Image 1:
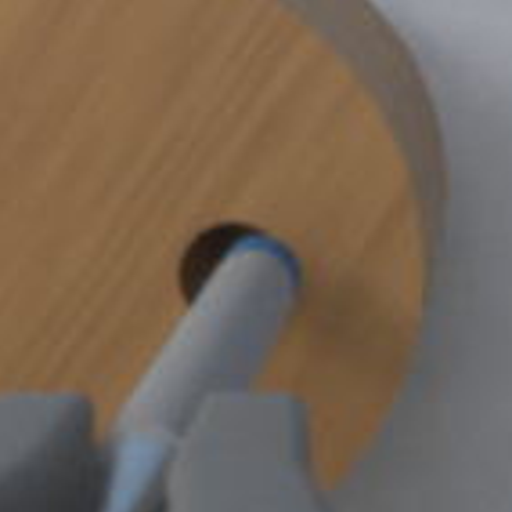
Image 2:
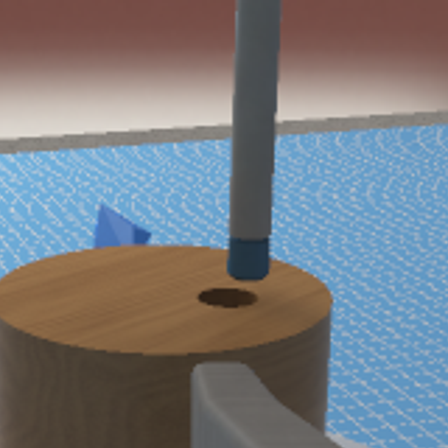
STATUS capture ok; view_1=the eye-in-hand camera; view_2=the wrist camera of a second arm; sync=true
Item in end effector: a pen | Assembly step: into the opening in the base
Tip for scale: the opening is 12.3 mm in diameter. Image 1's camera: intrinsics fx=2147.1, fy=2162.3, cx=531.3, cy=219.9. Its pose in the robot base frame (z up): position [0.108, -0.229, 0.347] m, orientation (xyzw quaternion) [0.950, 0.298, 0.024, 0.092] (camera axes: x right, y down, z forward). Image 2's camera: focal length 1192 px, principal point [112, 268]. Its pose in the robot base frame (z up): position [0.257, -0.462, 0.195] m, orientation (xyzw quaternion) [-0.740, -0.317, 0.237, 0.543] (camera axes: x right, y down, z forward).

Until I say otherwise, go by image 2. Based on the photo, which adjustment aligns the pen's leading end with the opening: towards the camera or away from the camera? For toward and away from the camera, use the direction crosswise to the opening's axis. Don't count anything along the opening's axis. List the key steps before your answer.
Image 2: leading end at [247, 276], opening at [227, 297]
Image 1: leading end at [263, 272], opening at [234, 277]
Let g be the gap along the axis, d the offset away from image 2's camera, and s the offset to the right in image 2
s ≈ 3.9 mm
In image 2 it looks 4.3 mm out along the axis: 0.95 g + 0.32 d = 4.3
In image 1 it looks -2.2 mm out along the axis: 0.26 g - 0.74 d - 0.62 s = -2.2
Solving: g = 4.1 mm, d = 1.2 mm
Final answer: Towards

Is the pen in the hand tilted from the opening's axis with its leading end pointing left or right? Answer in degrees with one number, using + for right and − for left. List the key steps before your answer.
Leading end at [247, 276]
50 mm back along its center line: [257, 23]
If it were straight, that would be at [255, 23]
The difference has a component of 2.5 px right
At about 5.35 px/mm, that's 2.5 / 5.35 = 0.5 mm
Its tail end leans asin(0.5 / 50) = 1° that way, so its leading end points left
Final answer: -1

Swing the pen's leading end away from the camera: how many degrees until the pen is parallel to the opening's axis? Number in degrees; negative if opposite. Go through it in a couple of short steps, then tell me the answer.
If it were straight, the pen would be seen about 72° from end-on
It's seen about 72° from end-on
Its tail end leans 72 - 72 = 0°
Final answer: 0

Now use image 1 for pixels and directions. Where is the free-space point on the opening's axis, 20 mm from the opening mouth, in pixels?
[205, 320]

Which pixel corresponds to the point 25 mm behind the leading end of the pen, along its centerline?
[231, 327]

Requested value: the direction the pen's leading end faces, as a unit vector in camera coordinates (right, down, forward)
[0.00, -0.19, 0.98]

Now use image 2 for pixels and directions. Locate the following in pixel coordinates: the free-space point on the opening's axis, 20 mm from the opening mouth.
[230, 200]

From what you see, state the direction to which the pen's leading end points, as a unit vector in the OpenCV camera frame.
[0.00, 0.95, 0.30]

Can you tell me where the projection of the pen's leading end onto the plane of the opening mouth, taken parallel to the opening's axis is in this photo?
[247, 296]

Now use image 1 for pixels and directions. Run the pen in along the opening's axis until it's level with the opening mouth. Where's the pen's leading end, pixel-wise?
[268, 264]

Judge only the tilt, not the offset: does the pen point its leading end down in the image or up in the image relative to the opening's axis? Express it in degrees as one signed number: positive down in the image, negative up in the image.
0
